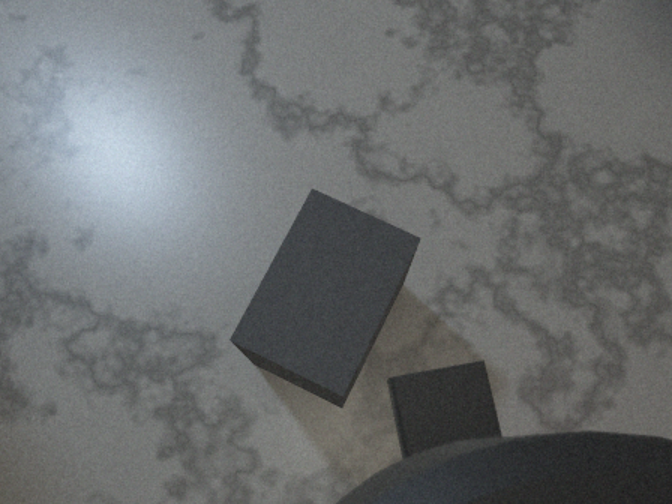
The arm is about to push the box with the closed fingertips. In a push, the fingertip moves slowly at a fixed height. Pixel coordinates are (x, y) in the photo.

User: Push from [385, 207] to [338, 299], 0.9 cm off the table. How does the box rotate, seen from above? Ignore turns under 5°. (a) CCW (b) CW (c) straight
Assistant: c
